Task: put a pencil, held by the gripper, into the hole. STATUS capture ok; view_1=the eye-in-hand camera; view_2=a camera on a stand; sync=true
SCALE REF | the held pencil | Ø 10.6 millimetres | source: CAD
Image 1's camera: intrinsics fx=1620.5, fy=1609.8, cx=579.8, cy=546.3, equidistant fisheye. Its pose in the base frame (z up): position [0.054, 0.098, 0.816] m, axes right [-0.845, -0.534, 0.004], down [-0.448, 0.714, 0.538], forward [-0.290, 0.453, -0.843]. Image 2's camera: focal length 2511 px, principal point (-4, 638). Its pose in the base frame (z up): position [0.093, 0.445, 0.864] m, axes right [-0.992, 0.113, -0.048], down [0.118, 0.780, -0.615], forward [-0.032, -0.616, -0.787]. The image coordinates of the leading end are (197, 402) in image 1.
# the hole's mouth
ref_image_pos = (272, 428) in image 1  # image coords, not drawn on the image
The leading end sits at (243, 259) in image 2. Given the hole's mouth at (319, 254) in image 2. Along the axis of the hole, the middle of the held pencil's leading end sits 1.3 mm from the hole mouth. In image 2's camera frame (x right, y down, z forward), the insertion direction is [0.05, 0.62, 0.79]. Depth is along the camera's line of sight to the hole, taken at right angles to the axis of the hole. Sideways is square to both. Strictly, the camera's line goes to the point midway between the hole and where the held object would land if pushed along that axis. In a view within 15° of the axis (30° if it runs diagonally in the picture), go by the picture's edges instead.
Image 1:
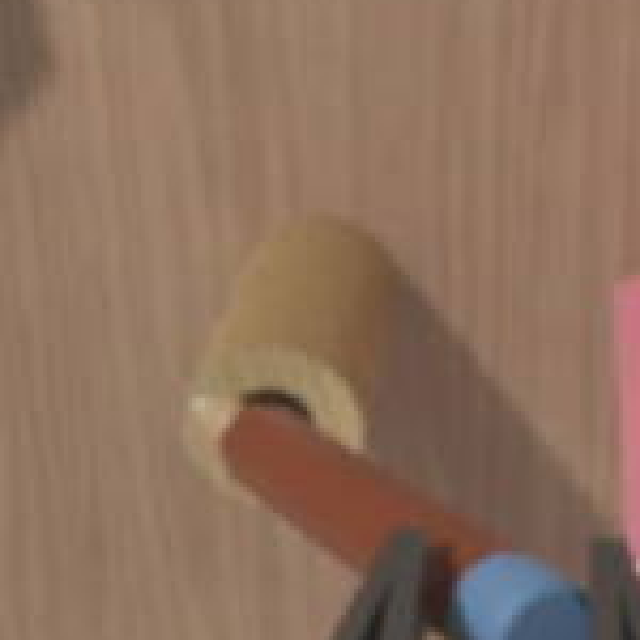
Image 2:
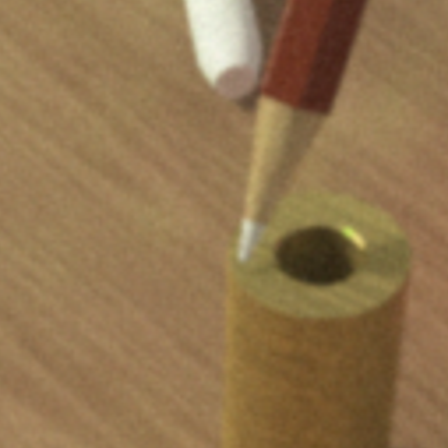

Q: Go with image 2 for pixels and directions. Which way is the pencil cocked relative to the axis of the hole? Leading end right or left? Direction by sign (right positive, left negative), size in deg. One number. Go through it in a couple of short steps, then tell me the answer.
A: Leading end at (243, 259)
30 mm back along its center line: (315, 38)
If it were straight, that would be at (250, 80)
The difference has a component of 61.8 px right
At about 8.02 px/mm, that's 61.8 / 8.02 = 7.7 mm
Its tail end leans asin(7.7 / 30) = 15° that way, so its leading end points left
So: -15

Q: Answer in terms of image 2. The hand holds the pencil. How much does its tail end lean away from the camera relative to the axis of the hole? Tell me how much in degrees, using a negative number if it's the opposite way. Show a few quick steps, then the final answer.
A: If it were straight, the pencil would be seen about 47° from end-on
It's seen about 77° from end-on
Its tail end leans 77 - 47 = 30° away from the camera, so its leading end points towards the camera
So: 30

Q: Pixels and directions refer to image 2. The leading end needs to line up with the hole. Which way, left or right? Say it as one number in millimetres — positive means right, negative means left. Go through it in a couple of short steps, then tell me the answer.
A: Leading end at (243, 259), hole at (319, 254)
Gap along the axis ≈ 1.3 mm
Pushed straight in, it lands at (243, 267)
Its miss has a component of 75.3 px left
Scale that way ≈ 7.56 px/mm
Offset = 75.3 / 7.56 = 10.0 mm
So: 10.0

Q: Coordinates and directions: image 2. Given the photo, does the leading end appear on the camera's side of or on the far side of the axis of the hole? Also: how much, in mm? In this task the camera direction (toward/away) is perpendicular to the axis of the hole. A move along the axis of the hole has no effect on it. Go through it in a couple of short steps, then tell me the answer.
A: Image 2: leading end at (243, 259), hole at (319, 254)
Image 1: leading end at (197, 402), hole at (272, 428)
Let g be the gap along the axis, d the offset away from image 2's camera, and s the offset to the right in image 2
s ≈ -9.9 mm
In image 2 it looks -1.3 mm out along the axis: 0.73 g + 0.69 d + 0.01 s = -1.3
In image 1 it looks -0.3 mm out along the axis: 0.5 g - 0.8 d + 0.34 s = -0.3
Solving: g = 1.2 mm, d = -3.1 mm
So: camera's side, 3.1 mm

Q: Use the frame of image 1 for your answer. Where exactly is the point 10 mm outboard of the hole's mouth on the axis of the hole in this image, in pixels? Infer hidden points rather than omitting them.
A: (259, 466)

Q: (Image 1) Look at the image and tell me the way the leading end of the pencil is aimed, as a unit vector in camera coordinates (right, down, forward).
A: [-0.53, -0.31, 0.79]

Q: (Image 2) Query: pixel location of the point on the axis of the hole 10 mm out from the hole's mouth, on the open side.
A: (323, 197)

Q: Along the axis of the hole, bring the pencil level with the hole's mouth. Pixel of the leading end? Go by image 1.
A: (199, 397)
